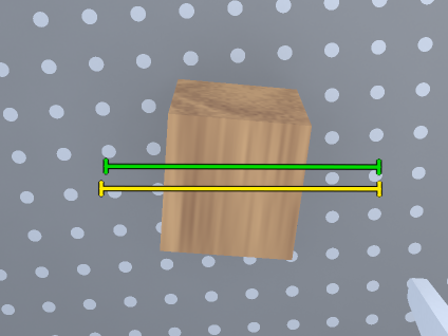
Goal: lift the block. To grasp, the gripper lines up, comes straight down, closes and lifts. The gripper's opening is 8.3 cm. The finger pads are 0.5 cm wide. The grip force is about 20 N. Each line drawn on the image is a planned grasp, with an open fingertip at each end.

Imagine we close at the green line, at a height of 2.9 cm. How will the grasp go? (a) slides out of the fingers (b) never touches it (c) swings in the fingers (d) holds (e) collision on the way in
d
